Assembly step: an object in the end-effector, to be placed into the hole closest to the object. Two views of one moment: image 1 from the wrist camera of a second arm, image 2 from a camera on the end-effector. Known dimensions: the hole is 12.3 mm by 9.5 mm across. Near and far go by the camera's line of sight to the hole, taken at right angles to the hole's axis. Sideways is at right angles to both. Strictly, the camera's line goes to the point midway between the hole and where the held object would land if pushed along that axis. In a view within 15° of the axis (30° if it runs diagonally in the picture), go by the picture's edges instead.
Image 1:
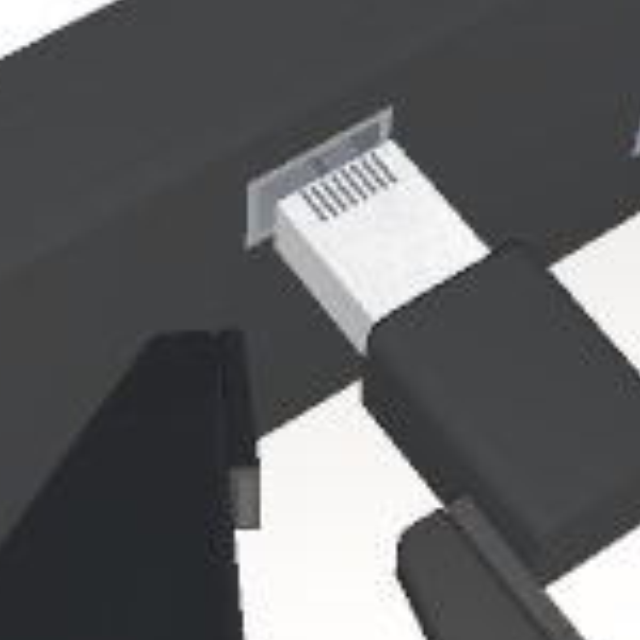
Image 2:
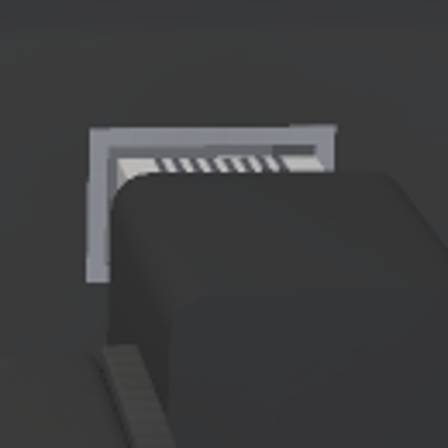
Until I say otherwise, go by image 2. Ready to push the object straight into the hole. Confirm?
Yes. It's lined up and straight, so push it straight in.

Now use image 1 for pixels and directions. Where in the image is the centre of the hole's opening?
(318, 177)

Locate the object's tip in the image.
(331, 191)

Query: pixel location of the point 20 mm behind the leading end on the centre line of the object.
(476, 363)

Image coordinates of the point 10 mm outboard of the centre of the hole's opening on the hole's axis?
(389, 260)

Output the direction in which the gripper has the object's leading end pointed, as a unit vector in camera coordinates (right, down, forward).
[-0.55, -0.71, 0.44]

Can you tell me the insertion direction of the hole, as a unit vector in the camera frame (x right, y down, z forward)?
[-0.55, -0.71, 0.44]

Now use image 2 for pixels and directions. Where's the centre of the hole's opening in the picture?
(210, 205)

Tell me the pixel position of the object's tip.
(214, 210)

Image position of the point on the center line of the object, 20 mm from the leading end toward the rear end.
(268, 312)

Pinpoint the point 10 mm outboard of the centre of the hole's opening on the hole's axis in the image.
(235, 252)

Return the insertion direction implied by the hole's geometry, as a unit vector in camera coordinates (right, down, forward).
[-0.02, -0.29, 0.96]

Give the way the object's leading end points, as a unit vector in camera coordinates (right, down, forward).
[-0.02, -0.29, 0.96]

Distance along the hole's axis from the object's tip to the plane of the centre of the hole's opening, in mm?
2 mm

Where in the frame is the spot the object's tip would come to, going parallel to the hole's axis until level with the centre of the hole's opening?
(209, 202)

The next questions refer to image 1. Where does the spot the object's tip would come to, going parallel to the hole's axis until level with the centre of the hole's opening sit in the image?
(318, 176)

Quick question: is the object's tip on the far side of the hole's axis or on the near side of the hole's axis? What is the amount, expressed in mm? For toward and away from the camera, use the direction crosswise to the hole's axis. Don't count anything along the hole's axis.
0 mm
